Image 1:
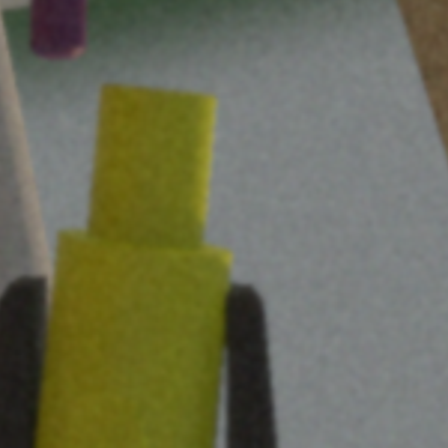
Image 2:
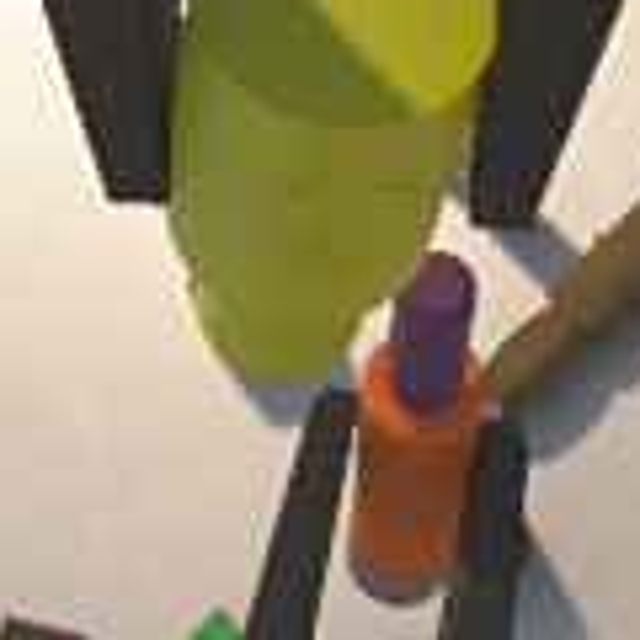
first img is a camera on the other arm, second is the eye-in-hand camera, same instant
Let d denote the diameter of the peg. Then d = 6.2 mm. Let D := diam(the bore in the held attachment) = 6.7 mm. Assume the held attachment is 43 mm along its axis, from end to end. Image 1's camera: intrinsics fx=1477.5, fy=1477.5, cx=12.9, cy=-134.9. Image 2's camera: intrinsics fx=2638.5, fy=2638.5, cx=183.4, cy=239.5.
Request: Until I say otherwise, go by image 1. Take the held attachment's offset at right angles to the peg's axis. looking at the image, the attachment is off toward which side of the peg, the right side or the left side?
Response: the right side
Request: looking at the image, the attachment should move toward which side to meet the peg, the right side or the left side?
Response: the left side
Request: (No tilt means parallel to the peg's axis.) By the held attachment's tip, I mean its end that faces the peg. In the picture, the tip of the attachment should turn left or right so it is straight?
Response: left
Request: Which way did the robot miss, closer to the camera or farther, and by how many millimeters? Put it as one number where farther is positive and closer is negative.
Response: -4.6 mm
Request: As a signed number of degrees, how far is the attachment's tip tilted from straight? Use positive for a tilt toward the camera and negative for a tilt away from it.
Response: +5°
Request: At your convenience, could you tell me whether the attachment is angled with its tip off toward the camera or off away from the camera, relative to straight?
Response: Toward
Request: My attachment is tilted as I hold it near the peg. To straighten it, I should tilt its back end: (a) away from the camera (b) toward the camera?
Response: b
